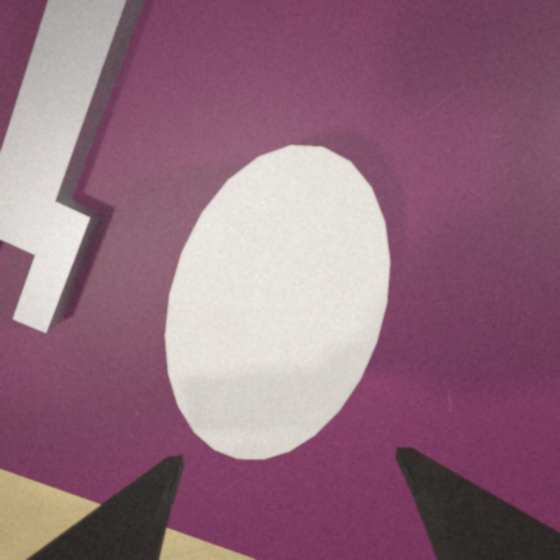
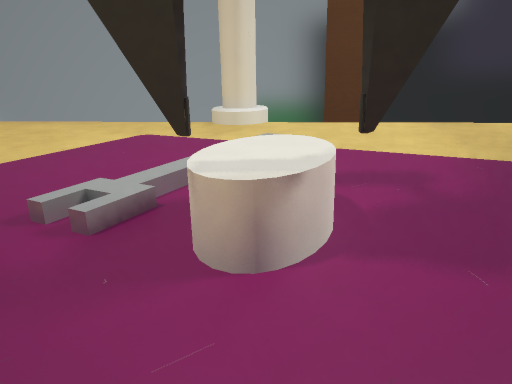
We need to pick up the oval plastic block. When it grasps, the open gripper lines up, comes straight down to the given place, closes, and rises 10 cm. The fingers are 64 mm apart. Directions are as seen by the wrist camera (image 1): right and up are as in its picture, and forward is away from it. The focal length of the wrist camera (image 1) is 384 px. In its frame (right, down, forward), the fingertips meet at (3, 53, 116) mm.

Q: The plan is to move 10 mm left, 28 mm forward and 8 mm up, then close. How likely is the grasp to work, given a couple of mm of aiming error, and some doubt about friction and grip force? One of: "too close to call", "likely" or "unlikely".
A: too close to call

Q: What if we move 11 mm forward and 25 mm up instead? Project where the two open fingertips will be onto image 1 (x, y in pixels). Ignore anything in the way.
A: (192, 369) and (385, 363)

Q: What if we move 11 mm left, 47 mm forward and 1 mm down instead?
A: (184, 411) and (335, 406)
